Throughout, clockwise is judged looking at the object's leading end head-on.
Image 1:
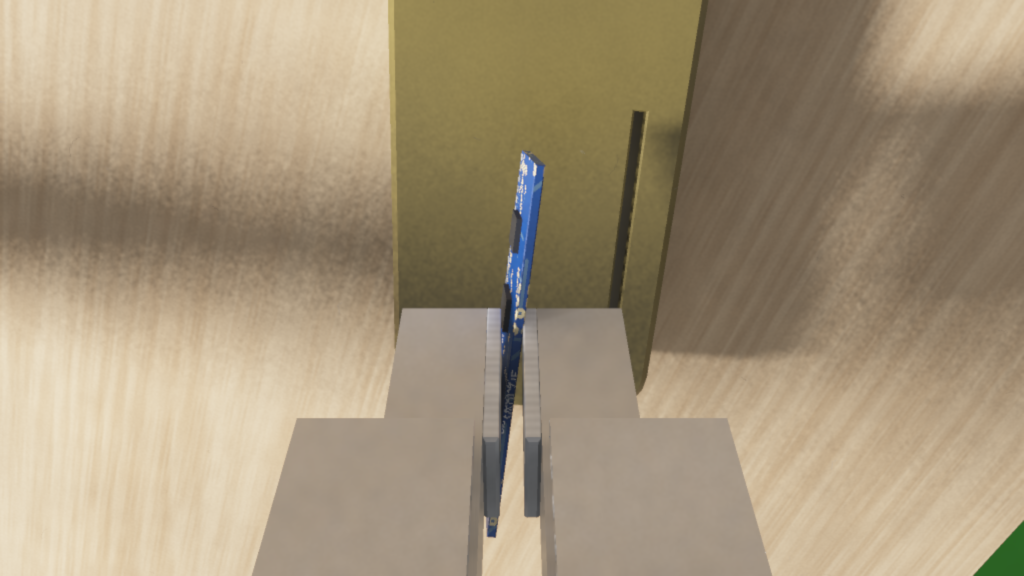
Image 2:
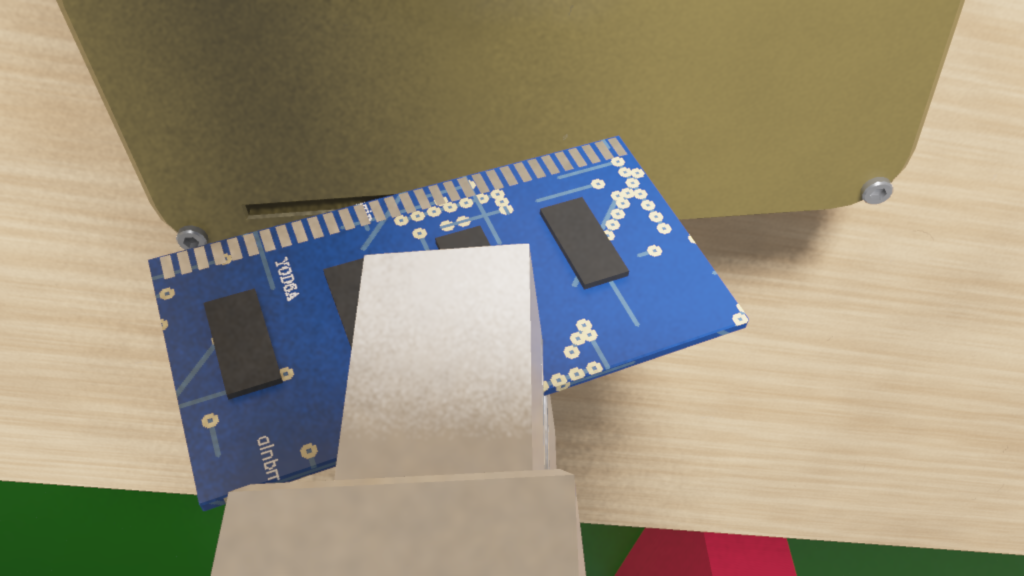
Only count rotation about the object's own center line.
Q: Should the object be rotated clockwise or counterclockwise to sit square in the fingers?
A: clockwise
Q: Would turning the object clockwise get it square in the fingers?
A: yes
